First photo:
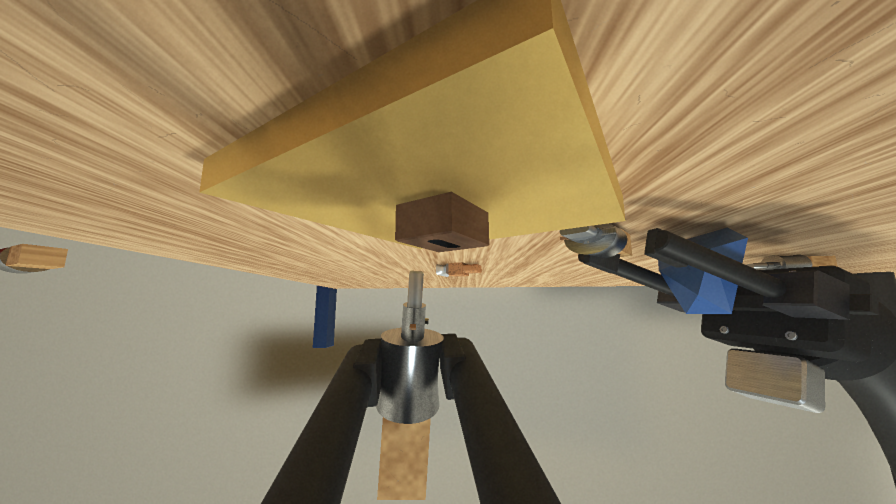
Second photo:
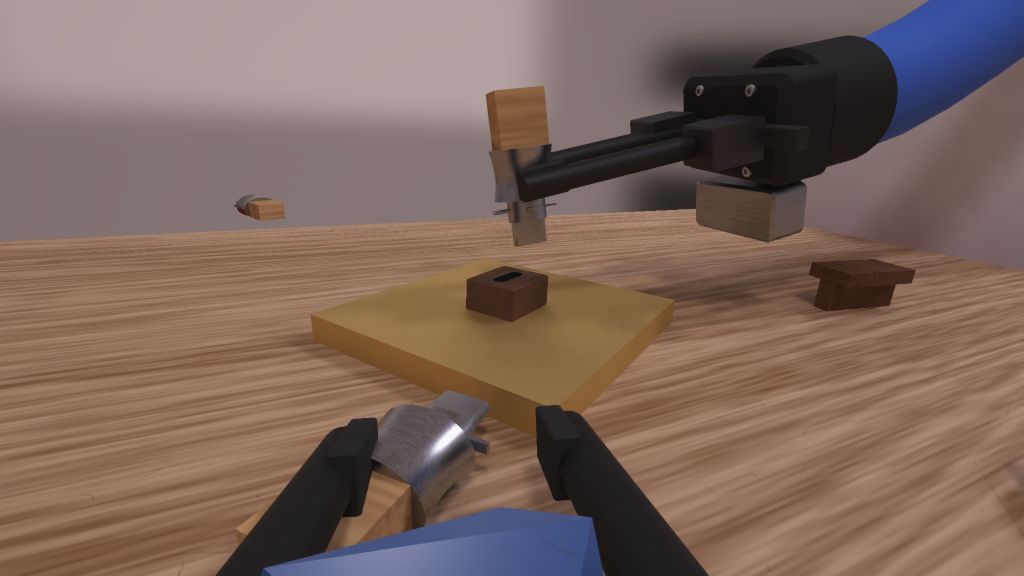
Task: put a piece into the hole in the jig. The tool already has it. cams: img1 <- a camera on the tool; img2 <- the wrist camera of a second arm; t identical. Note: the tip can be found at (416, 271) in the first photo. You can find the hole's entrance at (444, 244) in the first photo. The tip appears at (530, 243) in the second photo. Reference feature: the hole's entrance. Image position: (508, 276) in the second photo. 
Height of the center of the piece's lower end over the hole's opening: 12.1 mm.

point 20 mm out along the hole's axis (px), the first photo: (444, 297)
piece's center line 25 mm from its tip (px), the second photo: (524, 188)
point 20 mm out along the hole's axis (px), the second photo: (509, 232)
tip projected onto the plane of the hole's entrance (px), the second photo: (529, 268)
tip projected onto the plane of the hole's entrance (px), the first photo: (417, 235)
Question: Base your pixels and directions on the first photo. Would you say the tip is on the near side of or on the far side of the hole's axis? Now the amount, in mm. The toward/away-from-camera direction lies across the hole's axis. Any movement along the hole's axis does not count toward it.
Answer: 14.0 mm to the near side
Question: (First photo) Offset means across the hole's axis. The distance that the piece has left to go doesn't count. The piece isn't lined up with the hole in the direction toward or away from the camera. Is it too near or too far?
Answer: Too near
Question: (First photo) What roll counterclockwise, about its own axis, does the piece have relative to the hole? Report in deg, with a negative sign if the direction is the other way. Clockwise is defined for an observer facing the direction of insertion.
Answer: -37.9
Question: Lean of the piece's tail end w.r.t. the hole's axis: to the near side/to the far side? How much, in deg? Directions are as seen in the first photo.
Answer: 7.9° to the far side
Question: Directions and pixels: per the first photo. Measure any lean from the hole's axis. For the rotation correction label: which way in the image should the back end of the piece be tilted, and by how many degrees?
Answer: Right, 3.5°
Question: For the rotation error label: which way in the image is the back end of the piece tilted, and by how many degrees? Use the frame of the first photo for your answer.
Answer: Left, 3.5°
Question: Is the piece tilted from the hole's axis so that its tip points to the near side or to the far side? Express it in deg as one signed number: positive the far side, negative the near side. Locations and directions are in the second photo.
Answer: -0.3
